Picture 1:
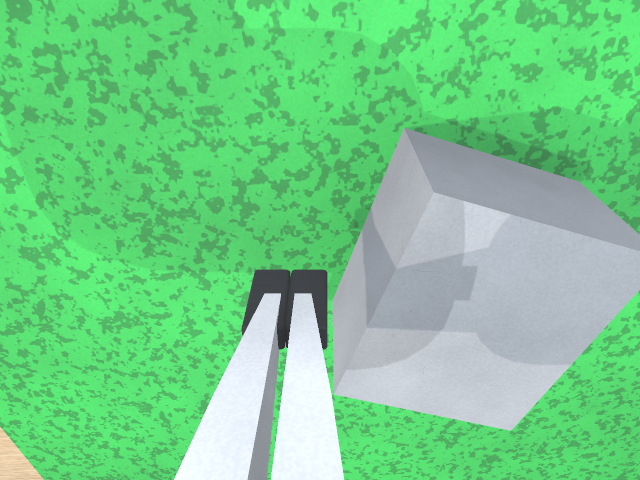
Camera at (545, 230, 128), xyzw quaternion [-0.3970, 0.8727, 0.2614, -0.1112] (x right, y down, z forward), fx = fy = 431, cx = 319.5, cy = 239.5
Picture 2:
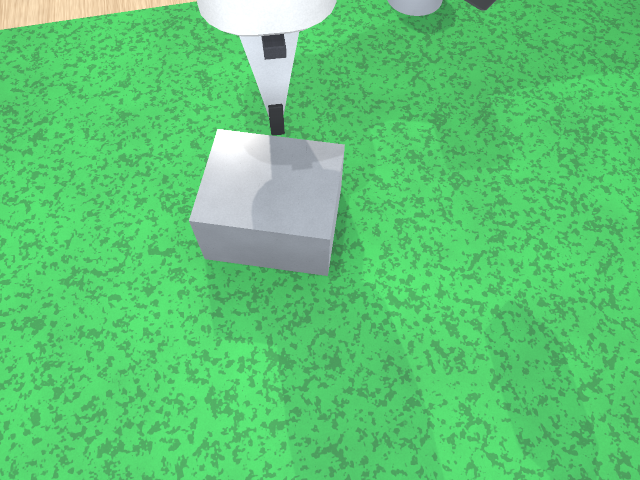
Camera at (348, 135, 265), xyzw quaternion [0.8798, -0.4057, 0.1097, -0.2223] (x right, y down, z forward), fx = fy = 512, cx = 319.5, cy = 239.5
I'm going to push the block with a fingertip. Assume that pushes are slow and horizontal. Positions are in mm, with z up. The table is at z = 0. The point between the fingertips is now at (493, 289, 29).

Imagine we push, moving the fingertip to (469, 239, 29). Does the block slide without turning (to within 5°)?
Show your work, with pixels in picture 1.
The push goes from (291, 279) to (485, 238).
In picture 1, it goes mostly right.
The center of mass is at (459, 285). Projected to the push's height, it's at (466, 301).
The push's line passes above the center of mass.
Pushing right, above the center of mass, turns it clockwise.
Answer: No.

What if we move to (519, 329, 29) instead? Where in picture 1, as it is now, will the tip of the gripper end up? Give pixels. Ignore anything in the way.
(134, 297)
